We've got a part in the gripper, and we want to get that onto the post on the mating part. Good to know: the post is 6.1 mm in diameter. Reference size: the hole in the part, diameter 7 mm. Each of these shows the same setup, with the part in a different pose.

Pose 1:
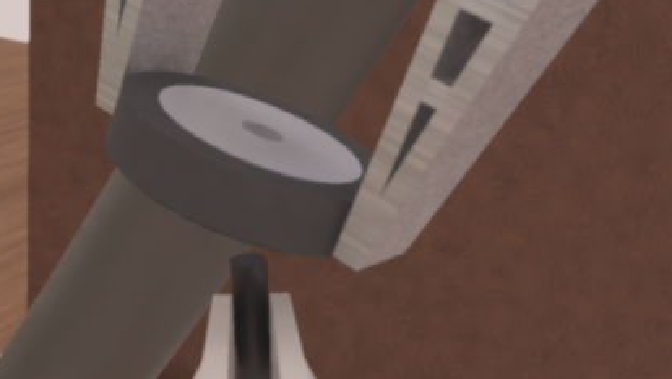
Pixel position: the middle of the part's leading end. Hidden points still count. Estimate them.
(242, 185)

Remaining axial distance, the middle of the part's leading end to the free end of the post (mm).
11.6 mm

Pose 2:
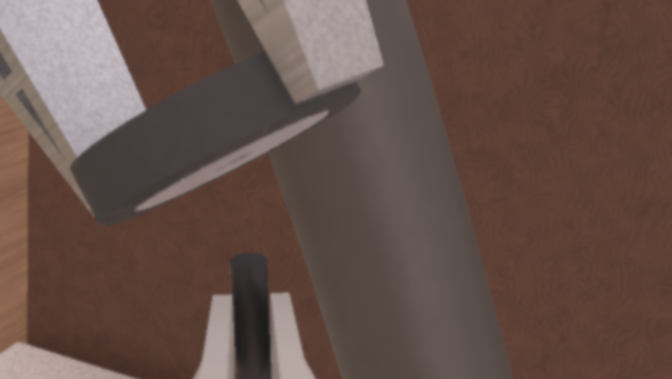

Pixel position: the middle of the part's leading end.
(232, 162)

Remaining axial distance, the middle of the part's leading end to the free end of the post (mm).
16.6 mm

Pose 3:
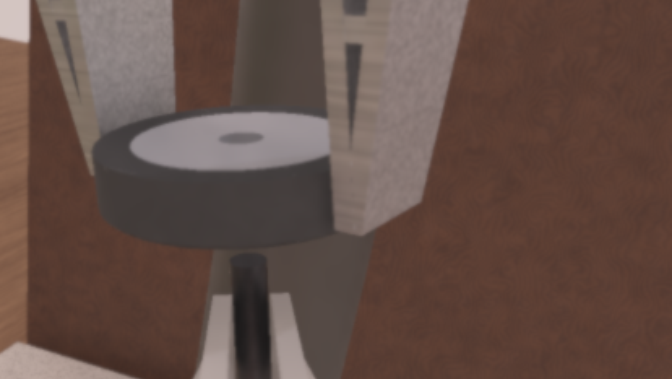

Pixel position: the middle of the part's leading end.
(244, 197)

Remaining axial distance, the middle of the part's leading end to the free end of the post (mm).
10.6 mm

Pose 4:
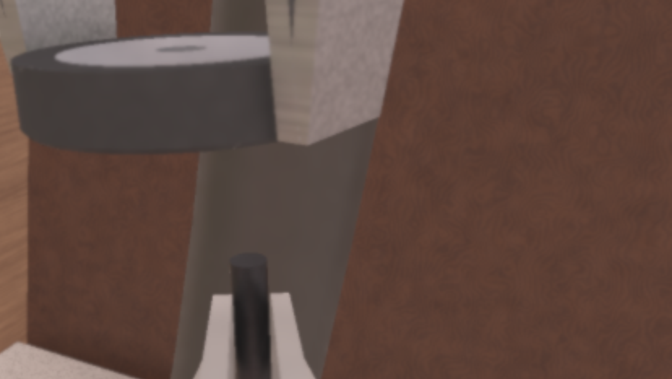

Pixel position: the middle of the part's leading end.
(186, 118)

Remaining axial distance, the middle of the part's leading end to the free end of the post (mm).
25.7 mm

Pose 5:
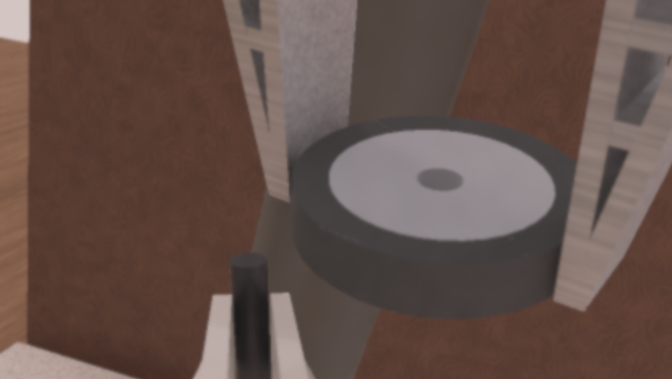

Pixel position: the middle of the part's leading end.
(434, 233)

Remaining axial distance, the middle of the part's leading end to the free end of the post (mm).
4.6 mm

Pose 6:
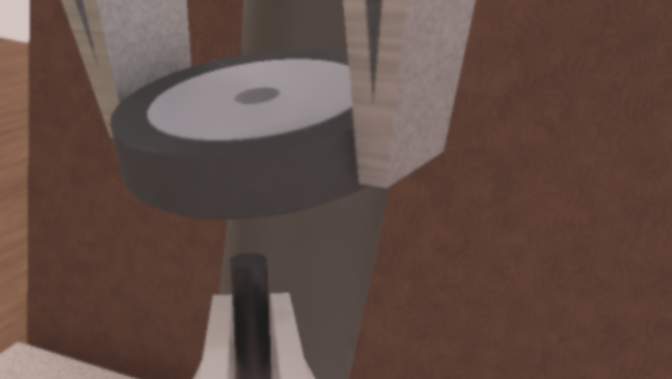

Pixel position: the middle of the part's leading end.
(266, 153)

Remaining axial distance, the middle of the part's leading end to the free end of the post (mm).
16.9 mm

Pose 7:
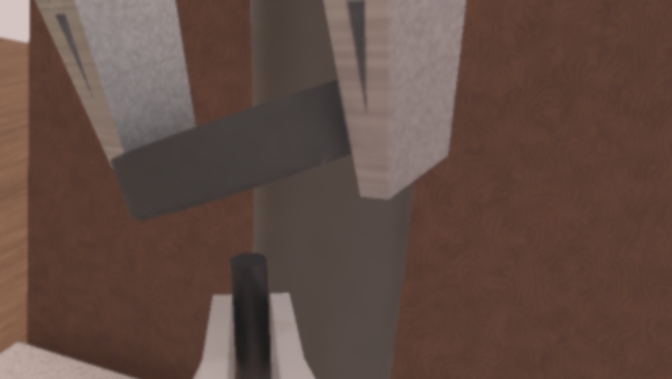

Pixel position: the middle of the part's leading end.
(274, 173)

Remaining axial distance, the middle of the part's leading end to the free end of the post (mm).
15.5 mm

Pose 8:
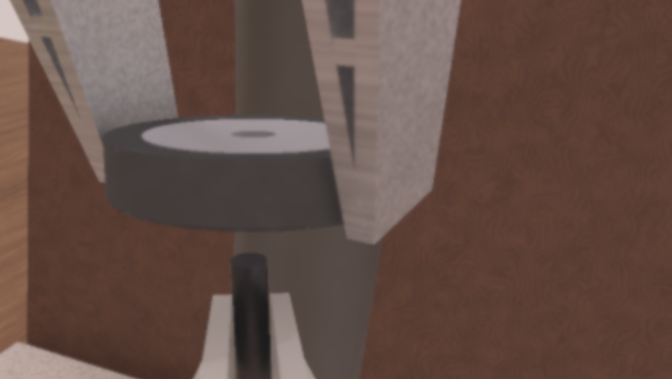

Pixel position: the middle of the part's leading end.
(253, 195)

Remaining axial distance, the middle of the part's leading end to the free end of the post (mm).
11.3 mm
